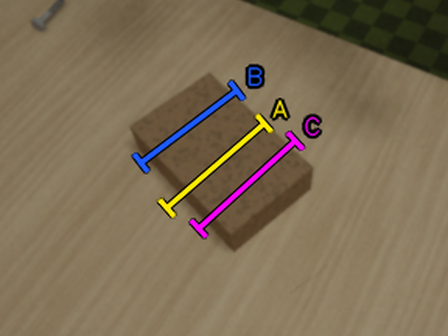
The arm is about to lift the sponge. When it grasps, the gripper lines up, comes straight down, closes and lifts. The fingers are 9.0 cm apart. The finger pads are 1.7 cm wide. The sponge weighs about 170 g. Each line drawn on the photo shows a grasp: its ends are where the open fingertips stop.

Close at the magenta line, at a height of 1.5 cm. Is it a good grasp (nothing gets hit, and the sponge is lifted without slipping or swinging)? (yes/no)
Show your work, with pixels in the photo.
Open fingertips: [198, 228] and [295, 140]
Way in: clear.
The fingers overlap it by 1.5 cm from their tips.
Width at the pads: 6.9 cm
Once gripped, the pads press on it head-on.
Weight: about 170 g
Center of mass: [221, 158], 2.7 cm horizontally from the middle of where it's gripped
The pads can hold that.
Answer: yes
